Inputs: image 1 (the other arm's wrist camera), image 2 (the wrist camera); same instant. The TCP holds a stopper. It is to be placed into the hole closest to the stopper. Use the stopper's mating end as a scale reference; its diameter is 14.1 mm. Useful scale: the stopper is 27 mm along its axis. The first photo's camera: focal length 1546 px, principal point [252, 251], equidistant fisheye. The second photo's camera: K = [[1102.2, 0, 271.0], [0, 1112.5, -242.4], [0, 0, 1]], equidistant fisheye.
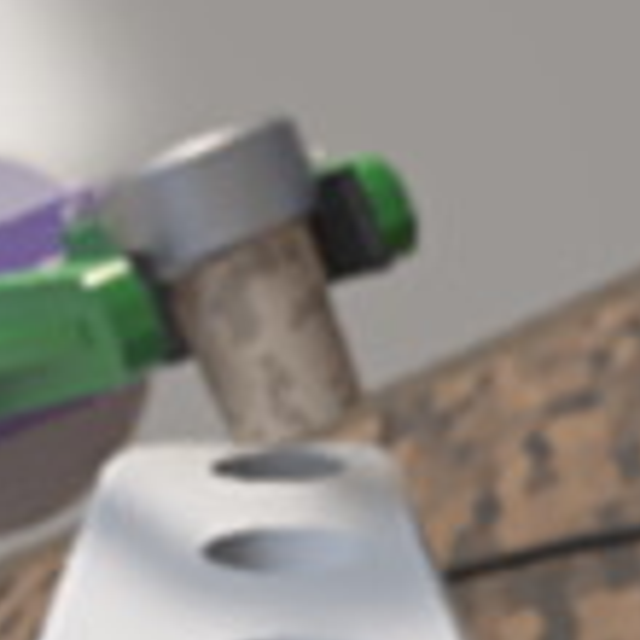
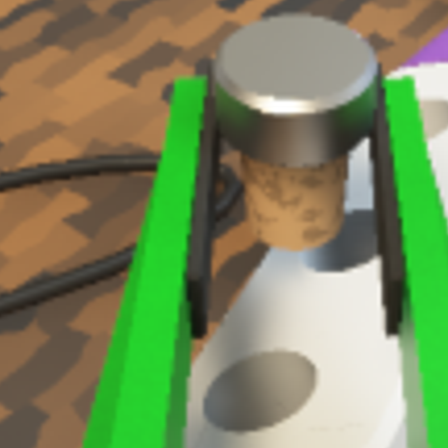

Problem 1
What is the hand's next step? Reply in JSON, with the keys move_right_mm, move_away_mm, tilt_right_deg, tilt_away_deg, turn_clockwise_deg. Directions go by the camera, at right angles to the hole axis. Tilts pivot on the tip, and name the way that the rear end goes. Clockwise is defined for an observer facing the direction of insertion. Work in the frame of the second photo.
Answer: {"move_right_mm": 5.6, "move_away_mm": 5.1, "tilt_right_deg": -16, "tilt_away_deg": 15, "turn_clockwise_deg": 0}
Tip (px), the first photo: [300, 420]
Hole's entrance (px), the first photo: [284, 548]
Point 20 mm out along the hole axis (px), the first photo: [281, 325]
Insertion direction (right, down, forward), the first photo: [0.02, 0.99, 0.10]
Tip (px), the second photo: [295, 216]
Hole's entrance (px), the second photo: [348, 239]
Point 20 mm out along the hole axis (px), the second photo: [304, 124]
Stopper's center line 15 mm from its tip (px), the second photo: [295, 132]
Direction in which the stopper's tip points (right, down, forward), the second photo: [0.01, 0.94, 0.35]
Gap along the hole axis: 10.0 mm
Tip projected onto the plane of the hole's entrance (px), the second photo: [318, 272]
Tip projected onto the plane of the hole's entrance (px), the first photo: [301, 525]
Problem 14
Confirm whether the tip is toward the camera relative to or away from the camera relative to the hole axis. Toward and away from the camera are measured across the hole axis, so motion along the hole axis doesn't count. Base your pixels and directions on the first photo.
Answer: Away
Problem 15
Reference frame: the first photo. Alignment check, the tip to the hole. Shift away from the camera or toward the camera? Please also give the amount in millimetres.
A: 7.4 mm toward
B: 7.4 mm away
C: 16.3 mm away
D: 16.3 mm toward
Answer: A
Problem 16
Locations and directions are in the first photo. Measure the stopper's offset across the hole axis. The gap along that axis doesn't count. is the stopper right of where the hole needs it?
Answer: yes
